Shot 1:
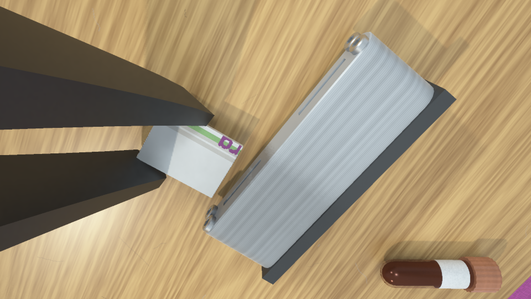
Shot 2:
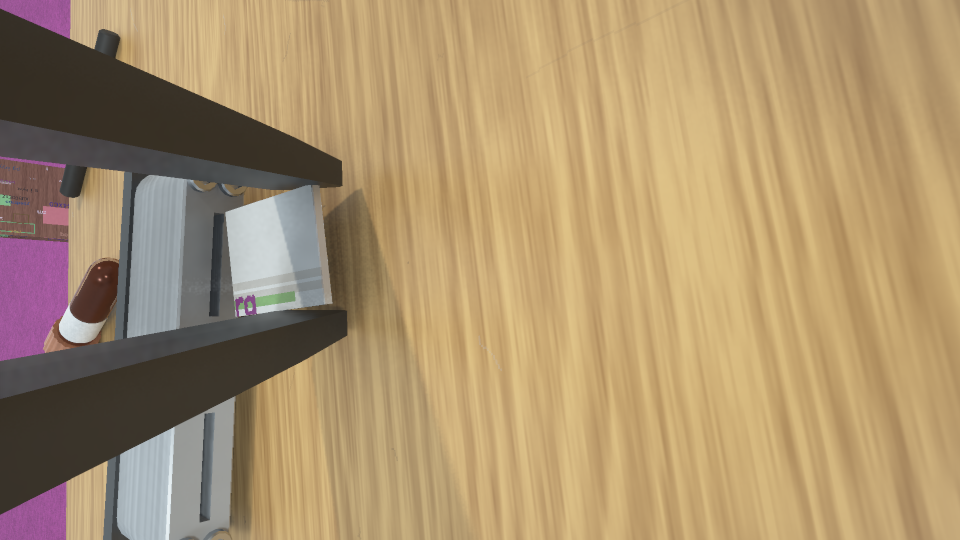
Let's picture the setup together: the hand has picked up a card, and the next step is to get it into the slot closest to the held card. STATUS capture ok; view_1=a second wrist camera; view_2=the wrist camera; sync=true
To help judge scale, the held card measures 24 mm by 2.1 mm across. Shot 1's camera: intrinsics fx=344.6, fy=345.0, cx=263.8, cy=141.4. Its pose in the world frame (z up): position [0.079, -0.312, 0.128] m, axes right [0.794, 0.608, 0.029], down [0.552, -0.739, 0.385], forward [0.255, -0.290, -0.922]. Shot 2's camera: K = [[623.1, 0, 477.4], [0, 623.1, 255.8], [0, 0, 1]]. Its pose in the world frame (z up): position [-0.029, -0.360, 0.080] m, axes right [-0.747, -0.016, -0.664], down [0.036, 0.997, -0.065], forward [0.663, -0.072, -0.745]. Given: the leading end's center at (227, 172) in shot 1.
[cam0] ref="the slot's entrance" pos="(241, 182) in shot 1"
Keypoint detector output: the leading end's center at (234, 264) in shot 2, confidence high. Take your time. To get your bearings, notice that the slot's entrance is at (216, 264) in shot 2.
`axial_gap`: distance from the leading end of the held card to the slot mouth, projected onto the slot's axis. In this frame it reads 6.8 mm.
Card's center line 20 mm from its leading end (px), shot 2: (286, 252)
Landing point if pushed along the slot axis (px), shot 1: (241, 181)
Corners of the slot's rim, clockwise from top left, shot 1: (260, 158), (260, 161), (223, 206), (223, 202)
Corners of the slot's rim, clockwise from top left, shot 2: (213, 212), (224, 213), (219, 316), (209, 316)
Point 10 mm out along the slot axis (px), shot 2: (237, 263)
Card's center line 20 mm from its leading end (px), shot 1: (180, 146)
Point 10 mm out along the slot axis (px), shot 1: (220, 168)
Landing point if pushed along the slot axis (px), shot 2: (220, 264)
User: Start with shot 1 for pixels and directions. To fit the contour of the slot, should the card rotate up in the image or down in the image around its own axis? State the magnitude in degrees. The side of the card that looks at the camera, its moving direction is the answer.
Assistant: 6° down
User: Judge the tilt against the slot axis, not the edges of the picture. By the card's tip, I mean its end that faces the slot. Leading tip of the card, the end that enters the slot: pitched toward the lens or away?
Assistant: Toward the lens
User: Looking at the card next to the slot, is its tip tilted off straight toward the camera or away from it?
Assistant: Its tip is tilted off toward the camera.
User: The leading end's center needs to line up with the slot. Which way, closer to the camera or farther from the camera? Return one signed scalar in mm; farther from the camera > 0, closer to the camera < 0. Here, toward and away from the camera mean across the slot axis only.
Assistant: -1
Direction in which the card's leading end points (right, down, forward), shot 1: [0.85, 0.49, 0.17]
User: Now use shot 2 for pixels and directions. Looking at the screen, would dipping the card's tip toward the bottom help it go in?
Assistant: No
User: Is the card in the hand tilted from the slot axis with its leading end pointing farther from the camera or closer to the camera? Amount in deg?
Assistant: 4° closer
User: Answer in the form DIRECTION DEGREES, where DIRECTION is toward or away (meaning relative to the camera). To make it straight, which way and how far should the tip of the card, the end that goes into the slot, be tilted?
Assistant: away 4
